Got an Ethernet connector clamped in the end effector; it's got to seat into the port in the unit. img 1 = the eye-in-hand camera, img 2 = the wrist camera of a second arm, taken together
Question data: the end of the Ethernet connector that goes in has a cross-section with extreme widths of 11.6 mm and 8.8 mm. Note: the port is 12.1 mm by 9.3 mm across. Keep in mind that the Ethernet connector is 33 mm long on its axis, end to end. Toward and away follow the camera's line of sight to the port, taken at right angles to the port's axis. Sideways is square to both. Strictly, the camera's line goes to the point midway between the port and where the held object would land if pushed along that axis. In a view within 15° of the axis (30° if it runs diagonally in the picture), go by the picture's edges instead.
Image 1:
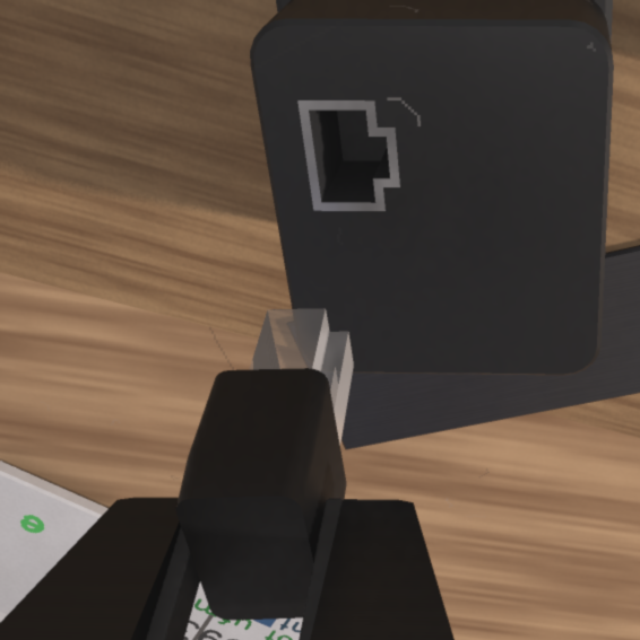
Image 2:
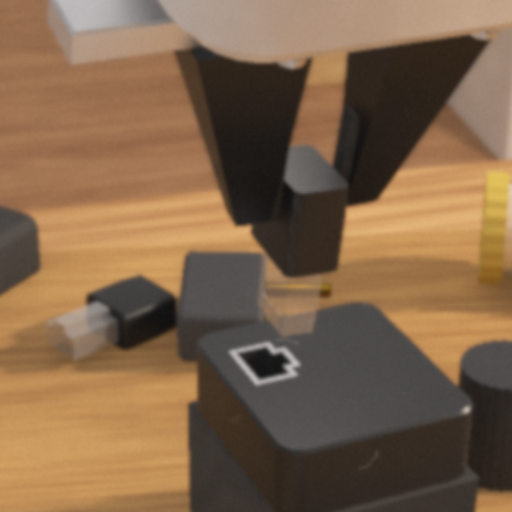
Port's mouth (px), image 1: [343, 157]
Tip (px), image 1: [304, 348]
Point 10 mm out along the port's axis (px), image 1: [327, 188]
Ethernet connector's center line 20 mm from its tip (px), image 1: [276, 464]
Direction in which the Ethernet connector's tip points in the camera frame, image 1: [-0.05, -0.64, 0.77]
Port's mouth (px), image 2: [262, 363]
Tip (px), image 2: [284, 319]
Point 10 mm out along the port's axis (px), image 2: [263, 321]
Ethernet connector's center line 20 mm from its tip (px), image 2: [296, 229]
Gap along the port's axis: 20 mm
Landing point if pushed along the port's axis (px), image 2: [283, 404]
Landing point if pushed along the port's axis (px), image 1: [336, 271]
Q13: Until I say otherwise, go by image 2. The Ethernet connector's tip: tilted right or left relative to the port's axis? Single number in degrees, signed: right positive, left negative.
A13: -5.5
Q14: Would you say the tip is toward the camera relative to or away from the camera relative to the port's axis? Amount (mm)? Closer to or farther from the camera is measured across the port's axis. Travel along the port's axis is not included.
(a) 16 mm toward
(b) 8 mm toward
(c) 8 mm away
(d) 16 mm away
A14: a
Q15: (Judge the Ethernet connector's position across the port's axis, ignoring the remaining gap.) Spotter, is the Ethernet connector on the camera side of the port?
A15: Yes
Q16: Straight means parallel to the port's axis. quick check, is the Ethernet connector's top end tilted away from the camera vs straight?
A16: no
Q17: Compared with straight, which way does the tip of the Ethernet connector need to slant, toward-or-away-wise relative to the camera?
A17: Toward the camera
